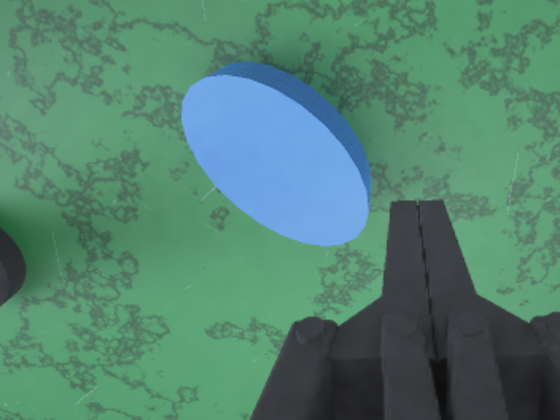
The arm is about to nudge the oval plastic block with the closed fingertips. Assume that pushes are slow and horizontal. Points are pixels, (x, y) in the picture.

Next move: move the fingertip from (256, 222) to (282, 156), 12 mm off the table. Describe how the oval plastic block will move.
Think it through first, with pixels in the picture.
In the picture, it goes mostly up.
The center of mass is at (285, 153). Projected to the push's height, it's at (288, 148).
The push's line passes through the center of mass.
Pushing up, through the center of mass, slides it with almost no turn.
Answer: It slides along with almost no turn.
